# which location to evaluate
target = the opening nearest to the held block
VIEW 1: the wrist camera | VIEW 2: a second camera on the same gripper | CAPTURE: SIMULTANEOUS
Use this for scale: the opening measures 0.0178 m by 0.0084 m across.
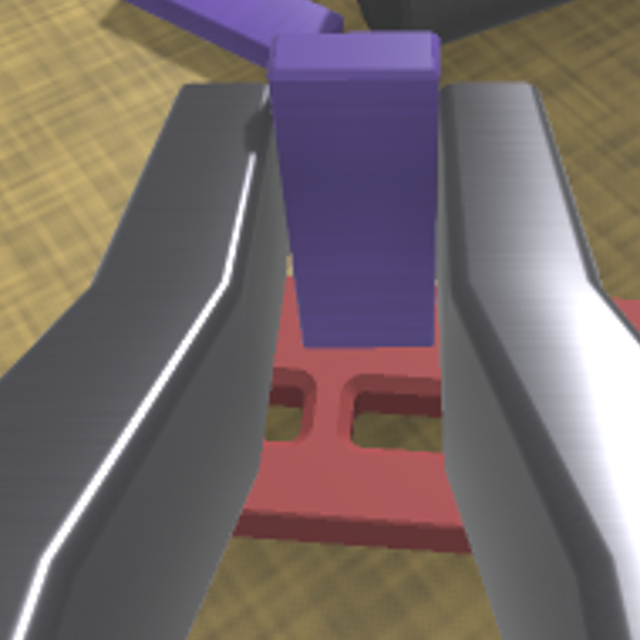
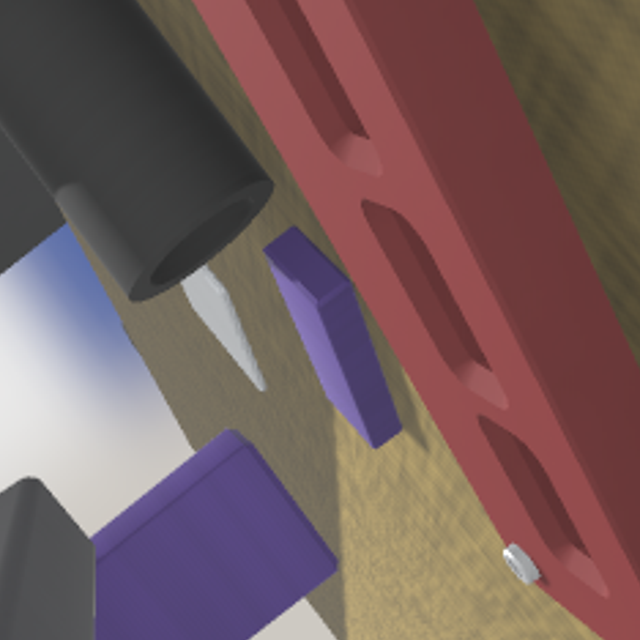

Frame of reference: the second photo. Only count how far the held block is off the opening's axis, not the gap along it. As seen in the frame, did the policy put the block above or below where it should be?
Below
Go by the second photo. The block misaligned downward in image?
Yes
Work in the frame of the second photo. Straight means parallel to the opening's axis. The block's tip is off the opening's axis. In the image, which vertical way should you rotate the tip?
Down
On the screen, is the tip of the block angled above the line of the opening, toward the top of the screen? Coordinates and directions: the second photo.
Yes
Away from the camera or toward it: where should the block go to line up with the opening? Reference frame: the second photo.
Toward it
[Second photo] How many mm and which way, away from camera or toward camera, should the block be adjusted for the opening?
3.2 mm toward the camera.
